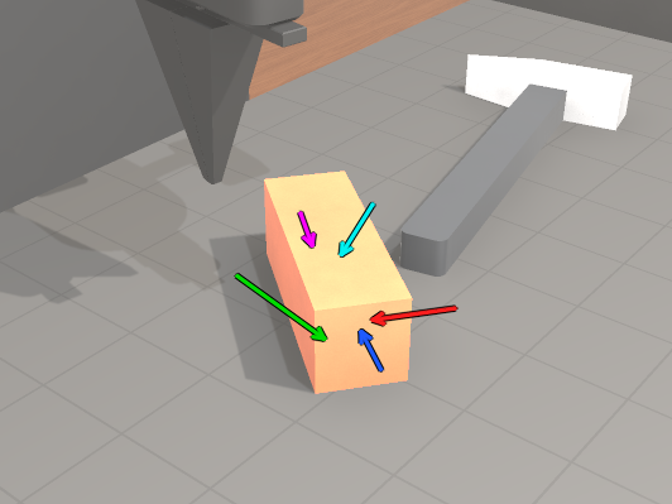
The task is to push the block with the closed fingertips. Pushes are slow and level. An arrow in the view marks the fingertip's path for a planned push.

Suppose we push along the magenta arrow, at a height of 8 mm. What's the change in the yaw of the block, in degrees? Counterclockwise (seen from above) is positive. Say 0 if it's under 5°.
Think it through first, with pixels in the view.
The push goes from (300, 213) to (312, 245).
In the view, it goes mostly down.
The center of mass is at (331, 273). Projected to the push's height, it's at (331, 297).
The push's line passes through the center of mass.
Pushing down, through the center of mass, slides it with almost no turn.
Answer: 0
